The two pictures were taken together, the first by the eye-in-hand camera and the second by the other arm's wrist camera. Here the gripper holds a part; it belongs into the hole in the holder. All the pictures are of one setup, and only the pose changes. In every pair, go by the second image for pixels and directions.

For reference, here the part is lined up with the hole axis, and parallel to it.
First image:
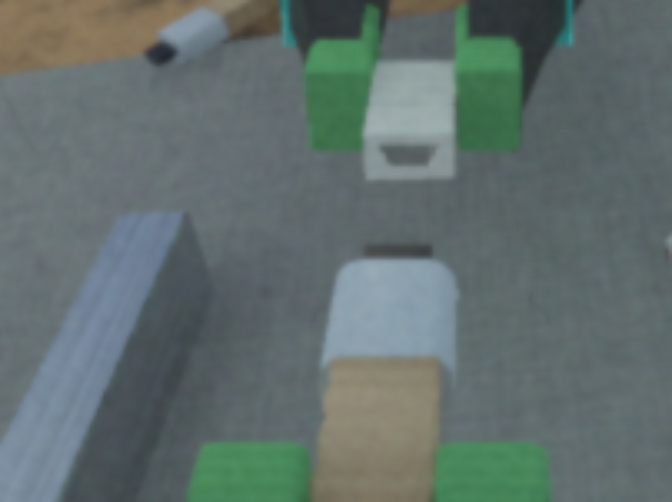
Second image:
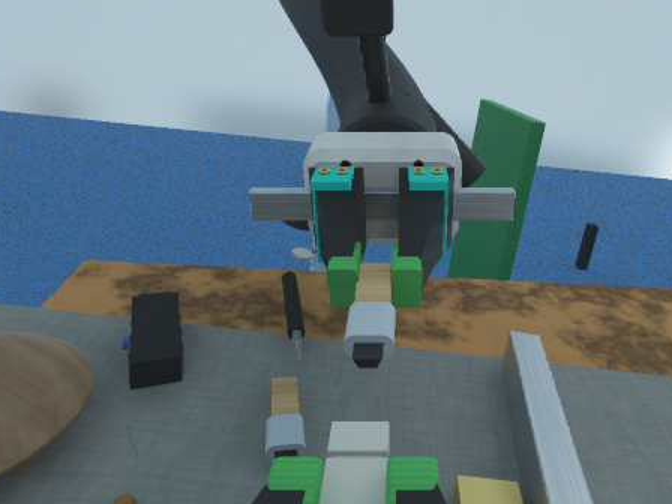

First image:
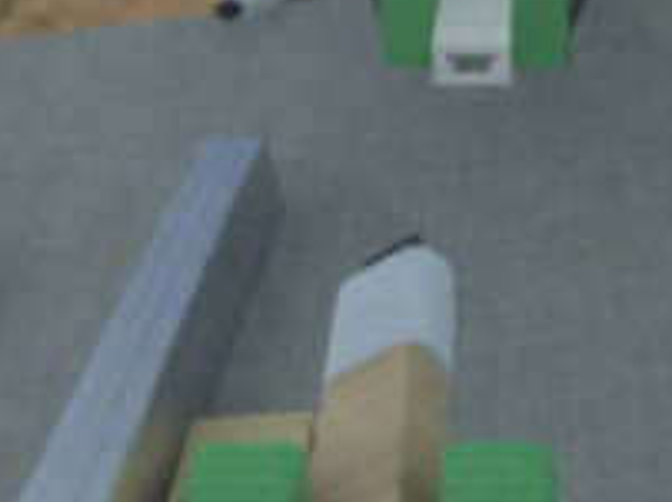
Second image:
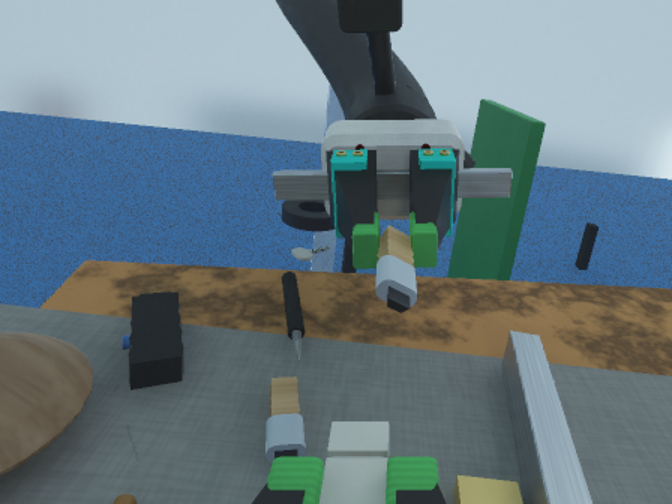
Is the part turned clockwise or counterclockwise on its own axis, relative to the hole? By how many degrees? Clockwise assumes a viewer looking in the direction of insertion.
32° counterclockwise
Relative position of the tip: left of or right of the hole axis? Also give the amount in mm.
8.0 mm right
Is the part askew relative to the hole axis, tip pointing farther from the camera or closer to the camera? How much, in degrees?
0°
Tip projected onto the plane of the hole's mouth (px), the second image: (394, 435)
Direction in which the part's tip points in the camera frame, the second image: [0.03, 0.41, -0.91]
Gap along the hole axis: 49.2 mm

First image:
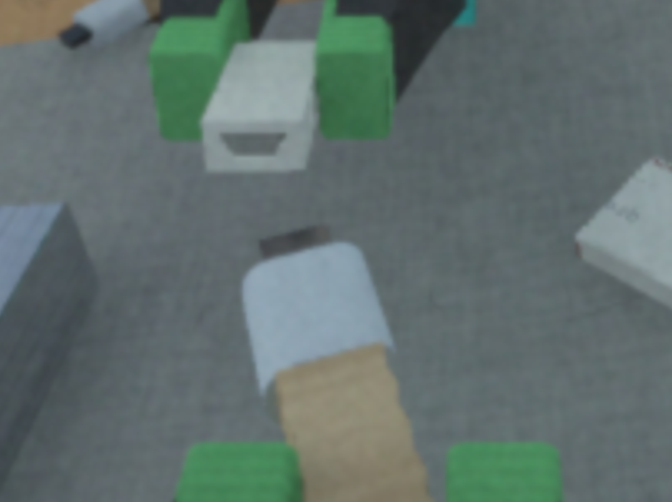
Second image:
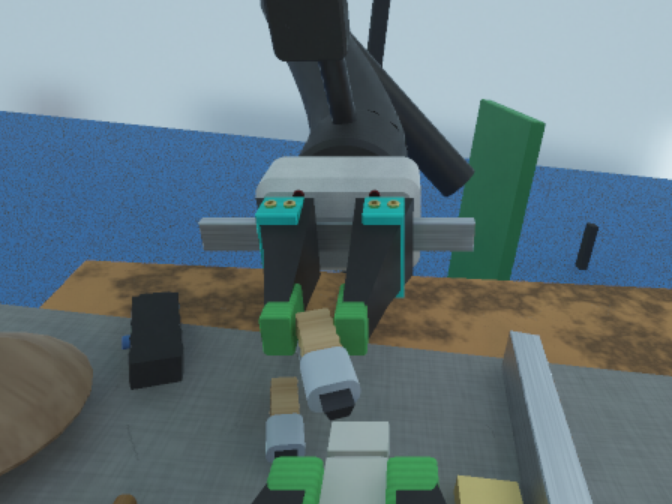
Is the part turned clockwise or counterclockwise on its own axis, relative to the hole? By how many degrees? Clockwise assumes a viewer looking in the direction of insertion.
1° counterclockwise
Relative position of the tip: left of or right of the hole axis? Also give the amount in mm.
5.9 mm left
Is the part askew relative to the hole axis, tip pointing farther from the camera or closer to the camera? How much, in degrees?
8° closer
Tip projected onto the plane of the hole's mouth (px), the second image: (334, 451)
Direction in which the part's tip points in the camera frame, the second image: [0.33, 0.31, -0.89]
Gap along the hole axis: 11.2 mm

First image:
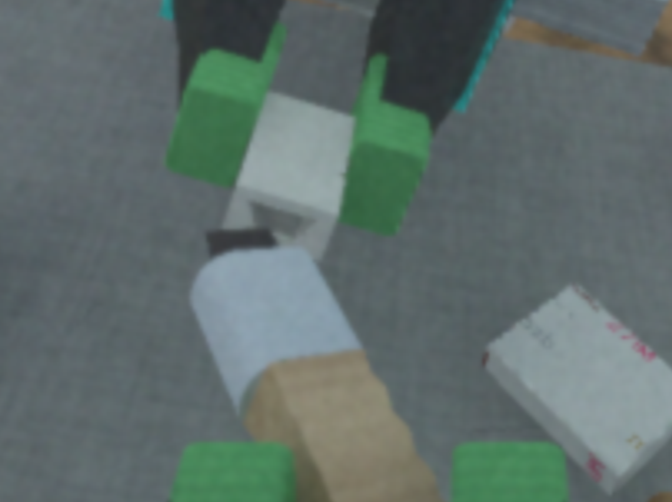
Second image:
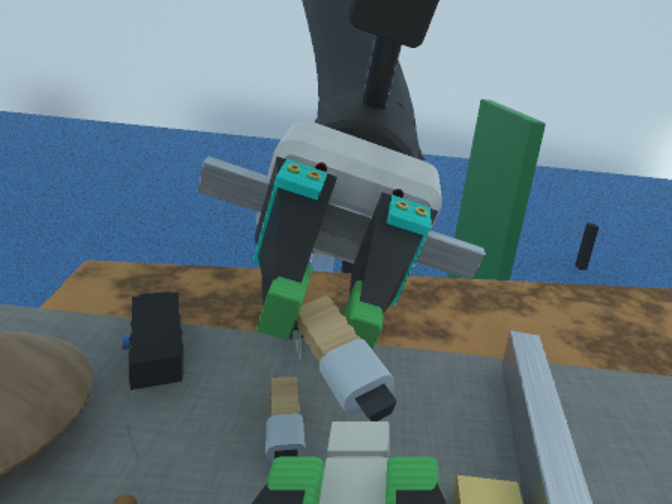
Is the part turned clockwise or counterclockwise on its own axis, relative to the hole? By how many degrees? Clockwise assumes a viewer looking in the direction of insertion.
2° clockwise
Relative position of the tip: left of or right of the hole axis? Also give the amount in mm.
5.0 mm right
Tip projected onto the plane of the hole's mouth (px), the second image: (382, 432)
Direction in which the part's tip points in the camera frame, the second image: [0.53, 0.37, -0.76]
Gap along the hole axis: 5.4 mm

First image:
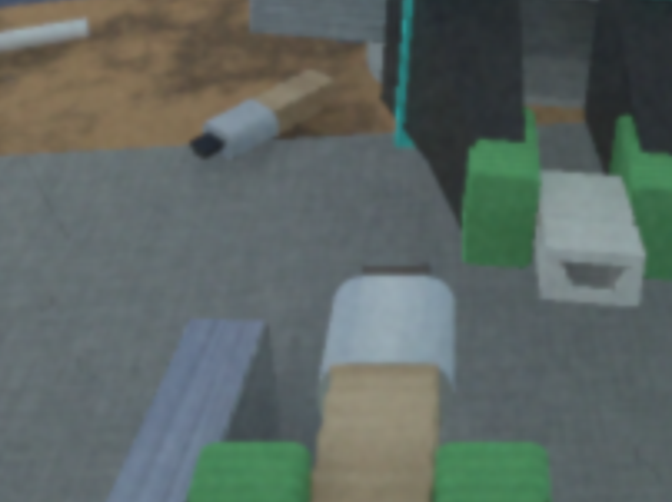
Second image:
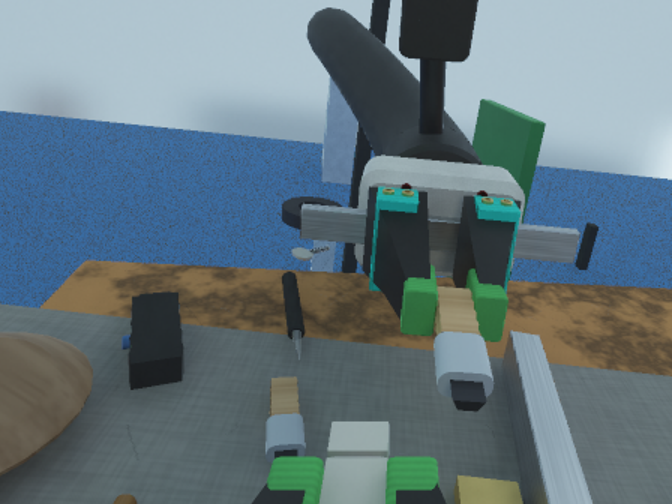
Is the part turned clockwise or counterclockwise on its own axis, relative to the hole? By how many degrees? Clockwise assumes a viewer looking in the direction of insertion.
6° counterclockwise
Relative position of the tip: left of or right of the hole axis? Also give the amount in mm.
26.5 mm right
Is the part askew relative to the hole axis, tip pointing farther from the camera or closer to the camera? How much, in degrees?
1° closer
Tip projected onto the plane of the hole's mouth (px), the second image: (471, 427)
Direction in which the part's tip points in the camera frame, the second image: [0.00, 0.40, -0.92]
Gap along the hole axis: 6.3 mm

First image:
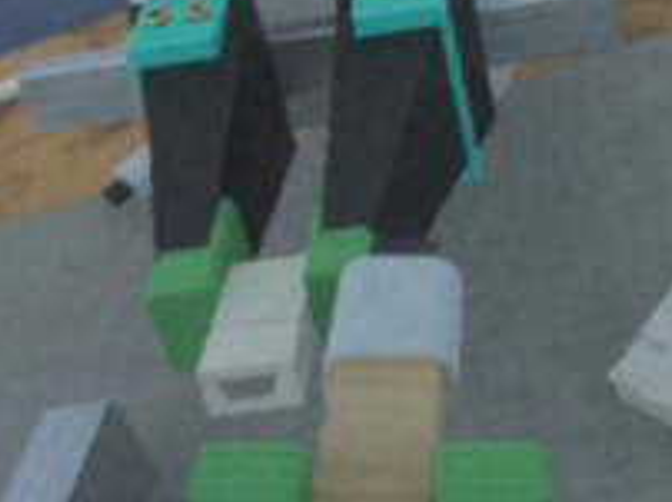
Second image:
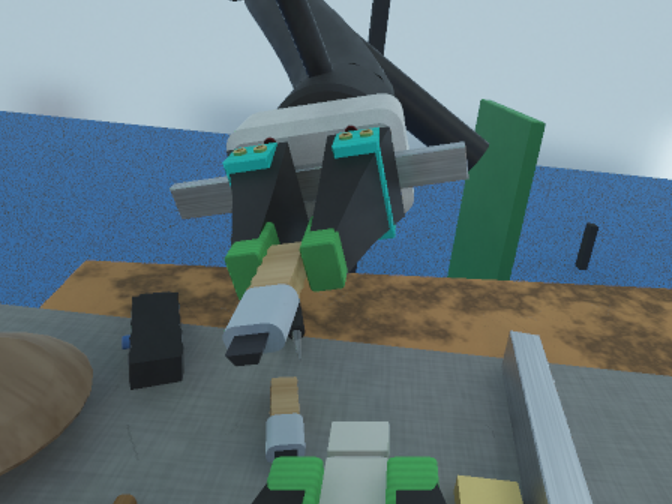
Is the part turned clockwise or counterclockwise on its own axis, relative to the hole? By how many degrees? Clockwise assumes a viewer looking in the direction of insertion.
9° clockwise
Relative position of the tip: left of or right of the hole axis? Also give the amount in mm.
30.0 mm left
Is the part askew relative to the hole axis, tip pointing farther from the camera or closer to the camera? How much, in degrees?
0°
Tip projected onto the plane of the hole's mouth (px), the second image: (241, 367)
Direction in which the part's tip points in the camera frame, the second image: [-0.02, 0.41, -0.91]
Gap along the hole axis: 2.3 mm
